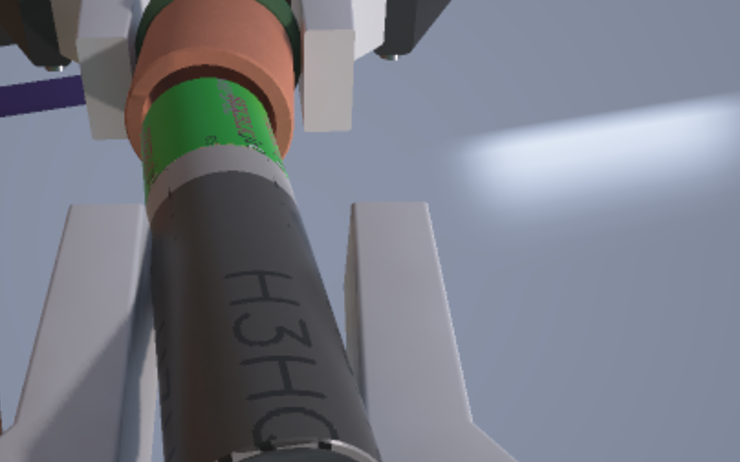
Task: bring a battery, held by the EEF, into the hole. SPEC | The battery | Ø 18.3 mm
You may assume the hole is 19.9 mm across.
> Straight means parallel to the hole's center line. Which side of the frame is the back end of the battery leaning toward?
Right
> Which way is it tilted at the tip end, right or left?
left
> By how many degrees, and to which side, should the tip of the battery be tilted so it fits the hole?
9° to the right
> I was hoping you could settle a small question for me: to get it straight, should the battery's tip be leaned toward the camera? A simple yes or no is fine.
Yes
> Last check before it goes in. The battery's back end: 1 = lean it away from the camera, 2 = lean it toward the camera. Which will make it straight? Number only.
1
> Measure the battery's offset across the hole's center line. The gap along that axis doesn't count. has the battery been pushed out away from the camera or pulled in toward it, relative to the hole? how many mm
pulled in toward the camera, 2.0 mm
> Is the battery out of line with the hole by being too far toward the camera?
Yes
